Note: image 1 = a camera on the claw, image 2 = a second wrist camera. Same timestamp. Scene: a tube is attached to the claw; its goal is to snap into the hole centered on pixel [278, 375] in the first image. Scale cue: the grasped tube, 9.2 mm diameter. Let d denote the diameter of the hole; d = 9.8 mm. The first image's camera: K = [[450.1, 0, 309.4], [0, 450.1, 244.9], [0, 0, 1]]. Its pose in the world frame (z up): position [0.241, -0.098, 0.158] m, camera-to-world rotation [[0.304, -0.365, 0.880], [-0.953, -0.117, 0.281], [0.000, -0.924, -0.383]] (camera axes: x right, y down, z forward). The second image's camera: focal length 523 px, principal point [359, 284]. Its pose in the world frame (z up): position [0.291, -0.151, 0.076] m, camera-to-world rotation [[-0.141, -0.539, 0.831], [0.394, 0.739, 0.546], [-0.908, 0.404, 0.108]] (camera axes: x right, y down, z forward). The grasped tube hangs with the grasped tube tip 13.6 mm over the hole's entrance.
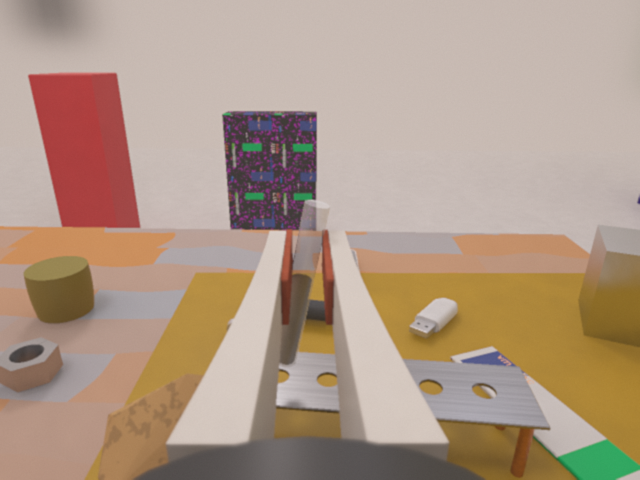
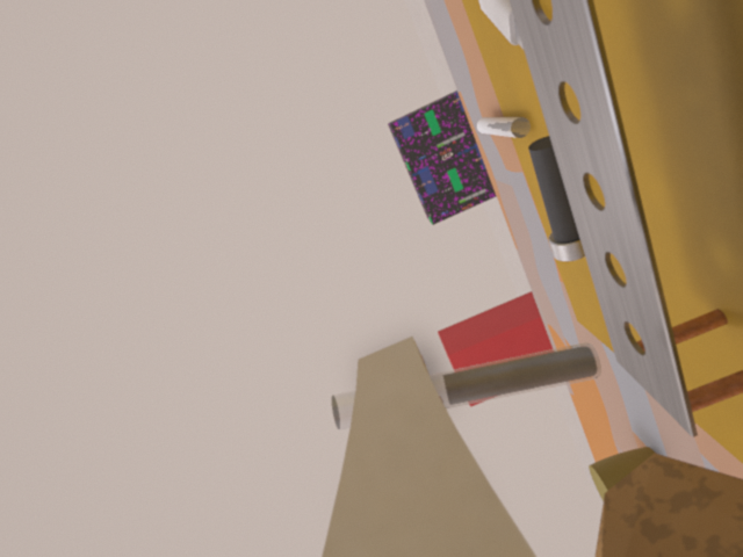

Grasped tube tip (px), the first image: [284, 361]
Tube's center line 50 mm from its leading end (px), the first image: [308, 248]
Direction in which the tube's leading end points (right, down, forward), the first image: [-0.19, 0.92, 0.34]
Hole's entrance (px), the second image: [634, 338]
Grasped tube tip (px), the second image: [594, 359]
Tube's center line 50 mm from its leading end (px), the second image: [400, 399]
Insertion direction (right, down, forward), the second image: [0.91, -0.40, -0.11]
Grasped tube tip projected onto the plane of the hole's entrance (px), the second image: [646, 338]
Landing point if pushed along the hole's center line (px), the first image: [285, 387]

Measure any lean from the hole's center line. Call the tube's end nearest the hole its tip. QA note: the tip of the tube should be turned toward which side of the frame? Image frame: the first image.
Right

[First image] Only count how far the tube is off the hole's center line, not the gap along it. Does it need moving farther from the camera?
Yes.

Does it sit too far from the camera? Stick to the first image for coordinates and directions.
No.

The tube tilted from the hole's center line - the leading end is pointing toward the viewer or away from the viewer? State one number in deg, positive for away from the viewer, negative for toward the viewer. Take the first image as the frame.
-1
